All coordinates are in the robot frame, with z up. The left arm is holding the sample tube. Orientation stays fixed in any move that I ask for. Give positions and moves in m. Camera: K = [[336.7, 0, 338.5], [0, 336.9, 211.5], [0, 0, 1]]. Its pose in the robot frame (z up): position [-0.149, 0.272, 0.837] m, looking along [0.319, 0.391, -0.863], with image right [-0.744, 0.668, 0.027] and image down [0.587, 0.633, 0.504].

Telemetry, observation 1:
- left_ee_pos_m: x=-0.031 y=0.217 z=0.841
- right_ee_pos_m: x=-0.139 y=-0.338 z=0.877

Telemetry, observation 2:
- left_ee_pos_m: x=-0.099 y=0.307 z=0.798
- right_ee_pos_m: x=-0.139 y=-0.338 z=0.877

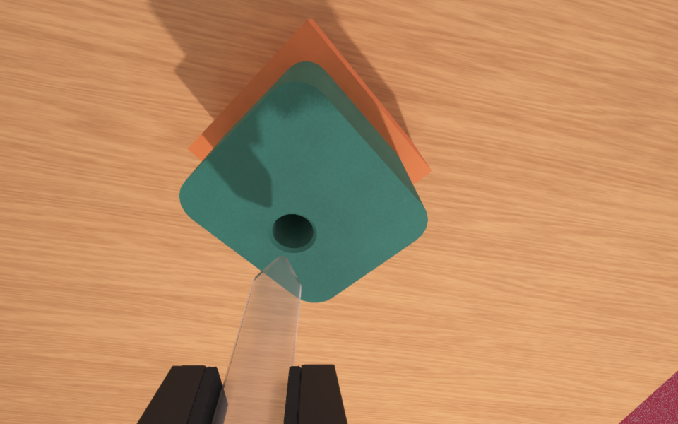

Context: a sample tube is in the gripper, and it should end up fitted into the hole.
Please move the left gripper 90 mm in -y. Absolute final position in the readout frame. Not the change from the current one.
x=-0.099 y=0.217 z=0.798
